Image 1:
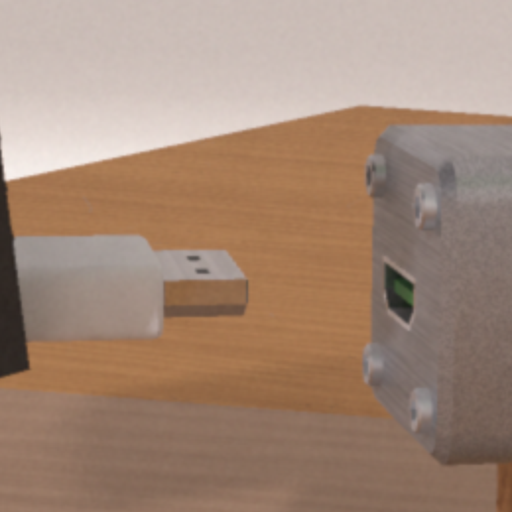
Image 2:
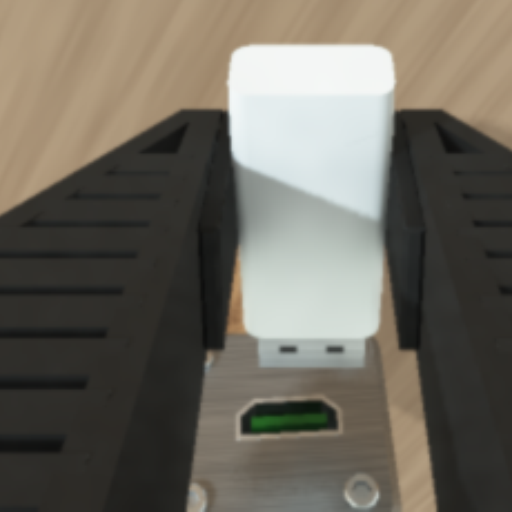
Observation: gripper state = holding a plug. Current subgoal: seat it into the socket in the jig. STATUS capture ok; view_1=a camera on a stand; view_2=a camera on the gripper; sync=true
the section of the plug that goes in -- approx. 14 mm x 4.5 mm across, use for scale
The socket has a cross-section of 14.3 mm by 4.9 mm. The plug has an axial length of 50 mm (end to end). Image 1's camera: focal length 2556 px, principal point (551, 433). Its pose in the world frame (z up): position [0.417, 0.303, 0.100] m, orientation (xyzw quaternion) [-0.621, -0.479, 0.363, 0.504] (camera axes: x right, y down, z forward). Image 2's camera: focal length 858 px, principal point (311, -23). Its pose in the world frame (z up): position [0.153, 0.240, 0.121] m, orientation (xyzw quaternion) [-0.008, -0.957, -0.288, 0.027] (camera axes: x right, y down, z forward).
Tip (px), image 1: (237, 284)
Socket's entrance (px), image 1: (399, 294)
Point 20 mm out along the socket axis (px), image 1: (213, 298)
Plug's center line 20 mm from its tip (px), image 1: (47, 287)
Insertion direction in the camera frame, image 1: [0.96, -0.03, 0.28]
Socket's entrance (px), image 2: (289, 416)
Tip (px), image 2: (311, 353)
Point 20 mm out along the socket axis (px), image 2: (286, 335)
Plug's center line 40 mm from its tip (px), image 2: (311, 139)
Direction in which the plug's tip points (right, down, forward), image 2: [0.00, 0.83, 0.55]
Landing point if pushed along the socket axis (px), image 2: (311, 421)
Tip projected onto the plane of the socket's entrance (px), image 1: (392, 281)
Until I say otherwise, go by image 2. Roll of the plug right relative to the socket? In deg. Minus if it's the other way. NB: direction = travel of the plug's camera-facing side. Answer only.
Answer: -3
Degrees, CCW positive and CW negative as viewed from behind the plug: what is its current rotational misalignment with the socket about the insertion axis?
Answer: -3°
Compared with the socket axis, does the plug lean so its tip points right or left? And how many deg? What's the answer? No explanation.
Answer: 0°
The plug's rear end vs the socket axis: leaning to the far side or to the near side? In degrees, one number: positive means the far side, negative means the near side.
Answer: 0
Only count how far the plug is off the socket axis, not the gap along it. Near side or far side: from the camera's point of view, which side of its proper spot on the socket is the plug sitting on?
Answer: Near side
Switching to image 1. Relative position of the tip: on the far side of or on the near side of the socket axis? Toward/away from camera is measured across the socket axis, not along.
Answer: Far side
